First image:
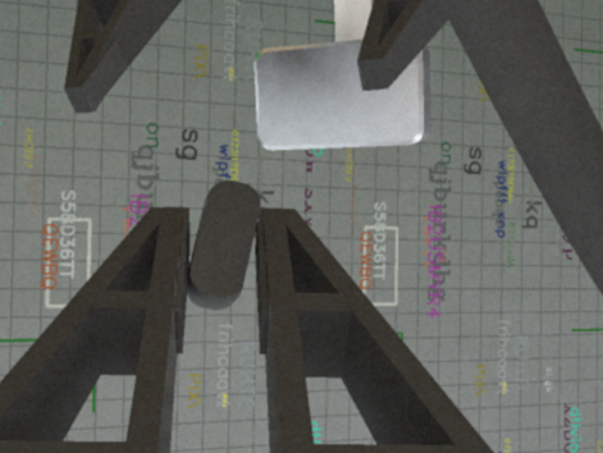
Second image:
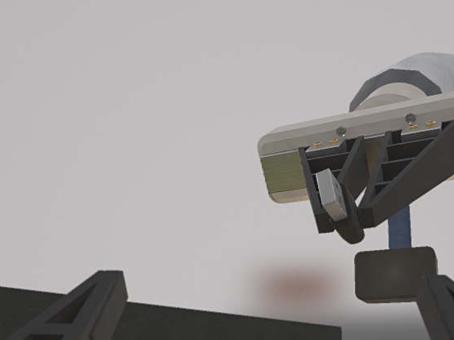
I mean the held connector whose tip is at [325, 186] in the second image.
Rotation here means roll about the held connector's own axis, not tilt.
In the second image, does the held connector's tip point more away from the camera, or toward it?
toward
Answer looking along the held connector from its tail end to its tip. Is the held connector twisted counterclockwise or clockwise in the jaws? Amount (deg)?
clockwise, 12°
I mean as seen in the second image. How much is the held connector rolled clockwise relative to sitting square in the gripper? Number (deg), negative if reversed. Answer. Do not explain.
-12
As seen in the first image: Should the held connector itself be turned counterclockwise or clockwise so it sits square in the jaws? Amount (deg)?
counterclockwise, 12°
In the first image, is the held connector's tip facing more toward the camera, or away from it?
away
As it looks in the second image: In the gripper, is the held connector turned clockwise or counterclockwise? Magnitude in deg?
counterclockwise, 12°
